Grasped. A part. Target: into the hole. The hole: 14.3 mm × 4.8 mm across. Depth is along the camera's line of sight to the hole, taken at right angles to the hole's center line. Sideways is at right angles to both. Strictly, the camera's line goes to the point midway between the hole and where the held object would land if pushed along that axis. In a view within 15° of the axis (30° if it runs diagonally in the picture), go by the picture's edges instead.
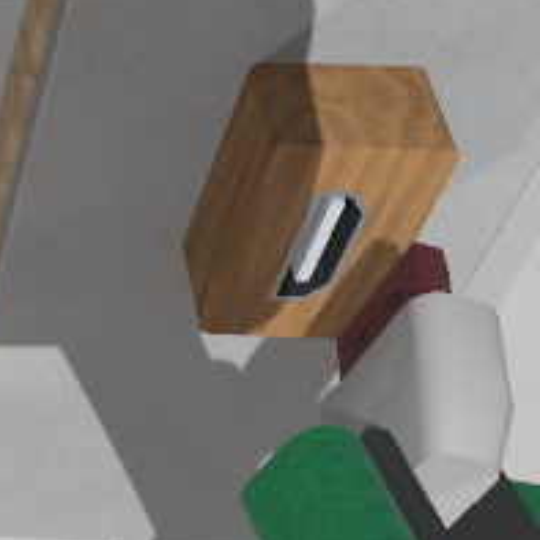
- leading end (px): (396, 295)
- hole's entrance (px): (321, 248)
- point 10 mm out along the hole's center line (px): (342, 317)
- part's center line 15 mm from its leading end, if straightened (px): (435, 412)

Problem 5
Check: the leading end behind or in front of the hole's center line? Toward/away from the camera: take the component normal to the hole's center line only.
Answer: in front

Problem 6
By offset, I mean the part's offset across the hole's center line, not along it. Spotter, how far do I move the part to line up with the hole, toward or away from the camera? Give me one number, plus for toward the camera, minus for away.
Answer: -2.6 mm

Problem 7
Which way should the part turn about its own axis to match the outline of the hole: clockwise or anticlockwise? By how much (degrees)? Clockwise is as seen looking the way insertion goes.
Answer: anticlockwise, 9°

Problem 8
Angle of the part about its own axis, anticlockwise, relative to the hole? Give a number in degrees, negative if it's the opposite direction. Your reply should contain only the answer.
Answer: -9

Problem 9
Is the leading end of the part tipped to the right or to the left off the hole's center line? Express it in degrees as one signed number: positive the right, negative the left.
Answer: +7

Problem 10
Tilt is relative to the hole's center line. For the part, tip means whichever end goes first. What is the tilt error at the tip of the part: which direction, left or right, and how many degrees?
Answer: Right, 7°
